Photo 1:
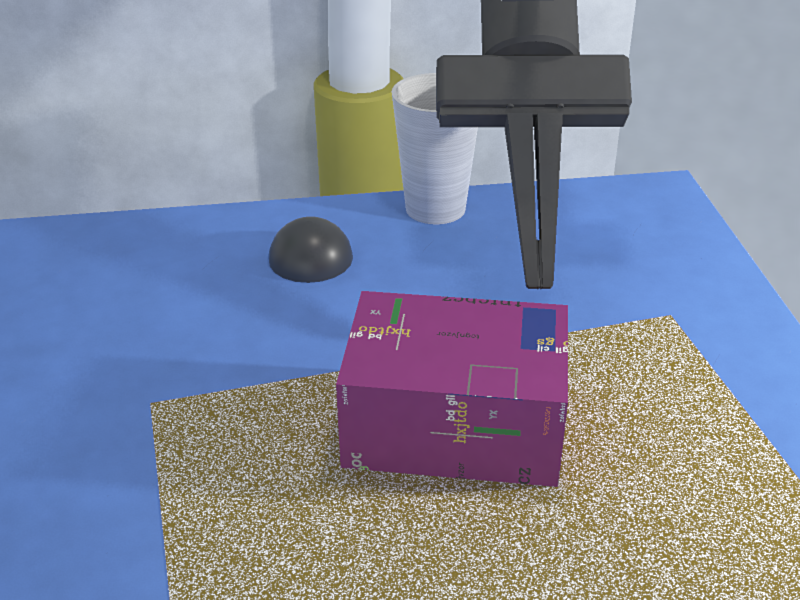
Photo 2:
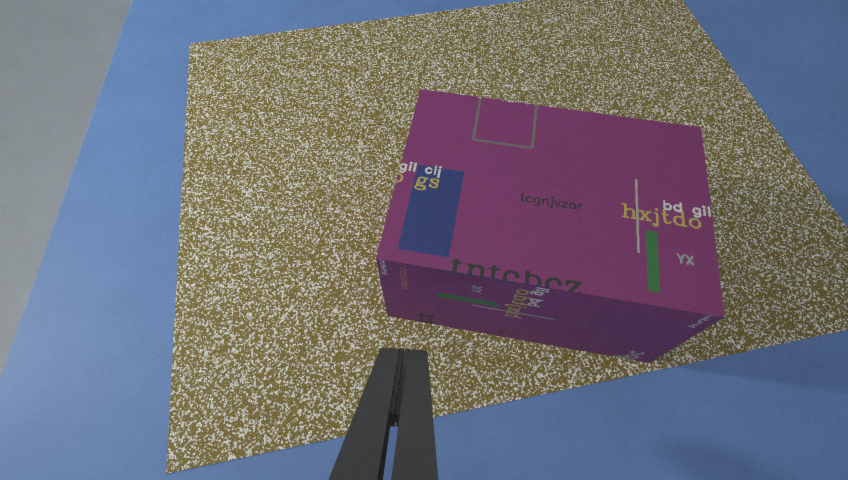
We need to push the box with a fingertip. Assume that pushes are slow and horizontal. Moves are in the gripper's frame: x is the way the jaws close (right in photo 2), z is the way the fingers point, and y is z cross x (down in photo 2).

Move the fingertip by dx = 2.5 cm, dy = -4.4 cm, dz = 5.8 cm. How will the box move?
It slides, and turns clockwise by about 20° (seen from above).
